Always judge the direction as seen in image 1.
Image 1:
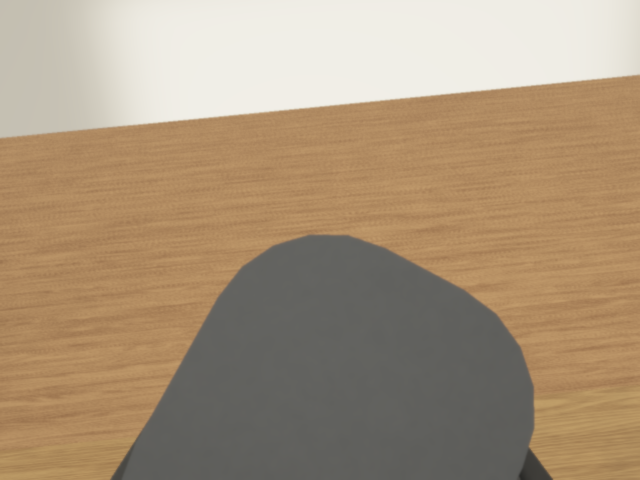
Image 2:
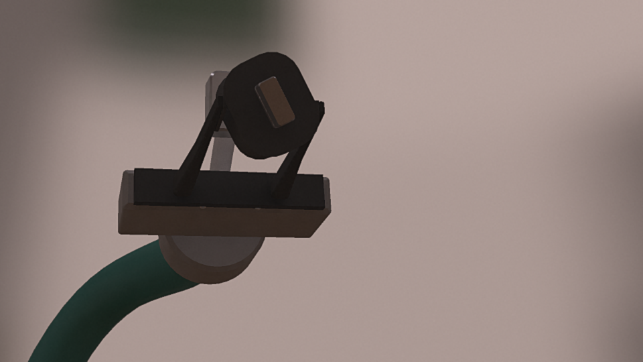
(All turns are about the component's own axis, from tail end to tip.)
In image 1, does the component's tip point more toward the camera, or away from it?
away
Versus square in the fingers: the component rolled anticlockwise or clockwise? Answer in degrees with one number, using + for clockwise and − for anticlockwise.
28.8
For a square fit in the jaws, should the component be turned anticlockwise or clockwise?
anticlockwise
